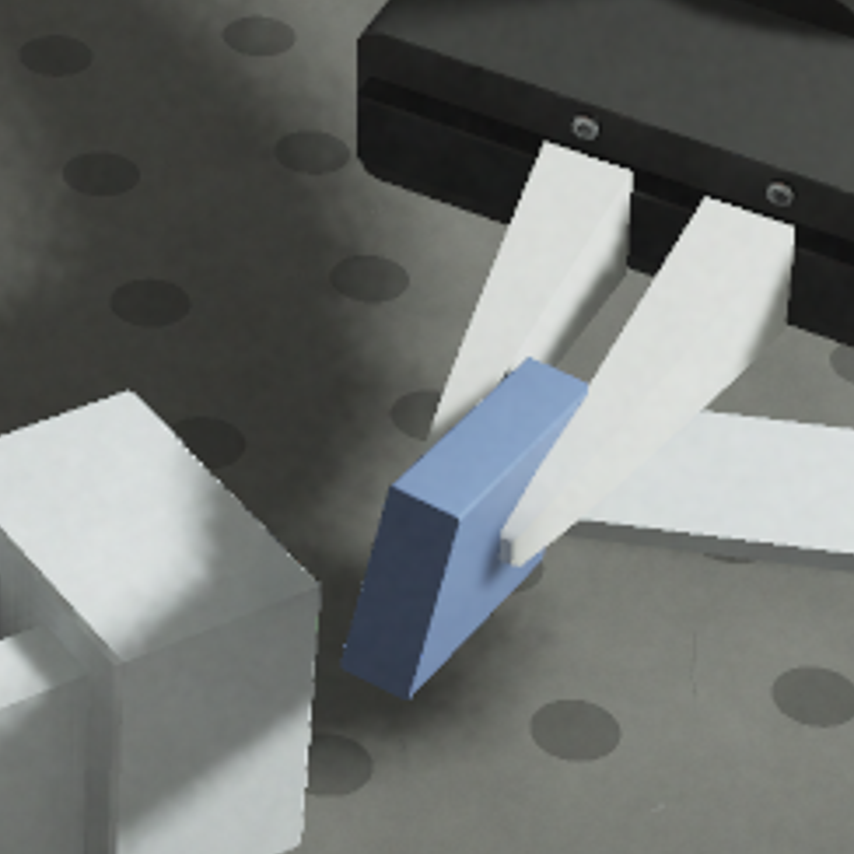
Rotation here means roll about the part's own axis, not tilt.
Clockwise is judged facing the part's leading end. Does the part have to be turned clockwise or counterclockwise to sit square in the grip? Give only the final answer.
Counterclockwise
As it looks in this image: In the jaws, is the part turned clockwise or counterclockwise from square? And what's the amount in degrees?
Clockwise, 5°
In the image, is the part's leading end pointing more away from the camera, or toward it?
Toward
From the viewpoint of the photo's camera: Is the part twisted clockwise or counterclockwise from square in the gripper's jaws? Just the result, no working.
Clockwise
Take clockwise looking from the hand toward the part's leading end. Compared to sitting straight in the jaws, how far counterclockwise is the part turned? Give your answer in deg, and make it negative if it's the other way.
5
